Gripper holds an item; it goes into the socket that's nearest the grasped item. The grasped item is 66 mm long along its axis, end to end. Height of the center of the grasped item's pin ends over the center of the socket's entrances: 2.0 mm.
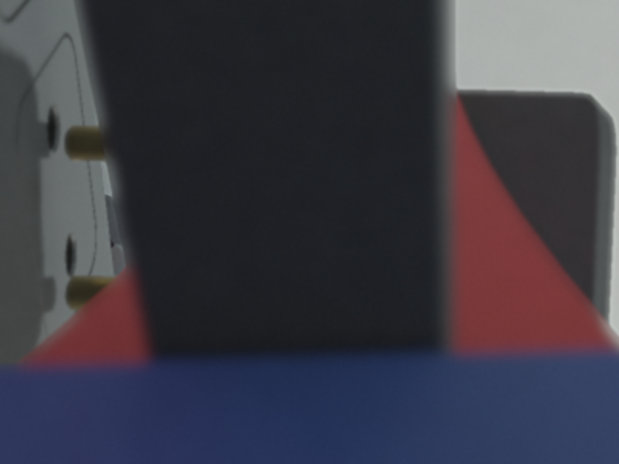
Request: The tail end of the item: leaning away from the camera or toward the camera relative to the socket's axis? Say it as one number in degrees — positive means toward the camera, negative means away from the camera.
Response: 7
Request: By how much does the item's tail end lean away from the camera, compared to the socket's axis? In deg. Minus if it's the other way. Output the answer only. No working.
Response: -7
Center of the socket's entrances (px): [62, 193]
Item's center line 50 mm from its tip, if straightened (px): [463, 213]
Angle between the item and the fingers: 88 degrees
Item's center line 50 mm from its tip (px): [468, 228]
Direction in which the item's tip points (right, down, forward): [-1.00, -0.03, 0.00]
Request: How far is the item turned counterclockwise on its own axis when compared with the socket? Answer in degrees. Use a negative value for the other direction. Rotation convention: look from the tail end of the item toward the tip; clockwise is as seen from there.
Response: -22
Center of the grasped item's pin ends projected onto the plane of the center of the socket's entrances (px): [52, 218]
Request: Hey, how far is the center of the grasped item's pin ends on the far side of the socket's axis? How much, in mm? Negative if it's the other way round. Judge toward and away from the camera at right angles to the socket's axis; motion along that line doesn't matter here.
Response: -5
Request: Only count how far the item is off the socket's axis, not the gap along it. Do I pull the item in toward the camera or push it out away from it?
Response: Push it out away from the camera, 5 mm.
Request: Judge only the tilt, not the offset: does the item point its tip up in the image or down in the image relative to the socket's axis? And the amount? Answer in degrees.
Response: Up, 2 degrees
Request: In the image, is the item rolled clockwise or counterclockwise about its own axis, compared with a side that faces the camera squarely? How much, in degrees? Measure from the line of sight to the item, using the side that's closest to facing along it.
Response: Counterclockwise, 10 degrees
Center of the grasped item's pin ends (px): [69, 218]
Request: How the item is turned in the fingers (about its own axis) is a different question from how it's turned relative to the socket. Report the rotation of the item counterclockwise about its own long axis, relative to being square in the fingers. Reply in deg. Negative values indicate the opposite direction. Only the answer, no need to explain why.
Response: -22
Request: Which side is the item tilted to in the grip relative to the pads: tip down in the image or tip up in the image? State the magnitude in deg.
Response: Up, 2 degrees
